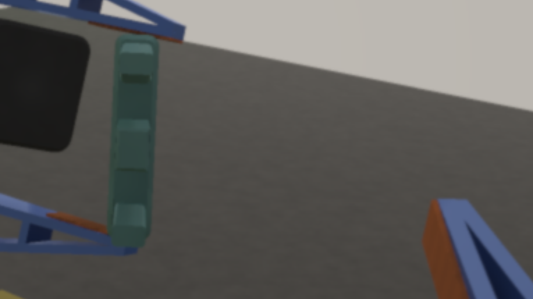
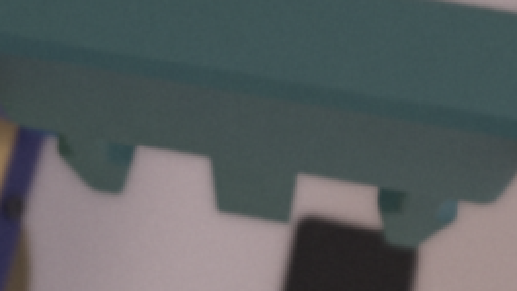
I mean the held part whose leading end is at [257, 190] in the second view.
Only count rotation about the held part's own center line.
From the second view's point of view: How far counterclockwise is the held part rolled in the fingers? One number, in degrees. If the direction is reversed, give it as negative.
-10
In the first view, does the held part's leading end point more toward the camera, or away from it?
toward
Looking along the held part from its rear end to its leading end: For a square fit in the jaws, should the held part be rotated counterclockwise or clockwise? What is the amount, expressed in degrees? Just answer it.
counterclockwise, 10°
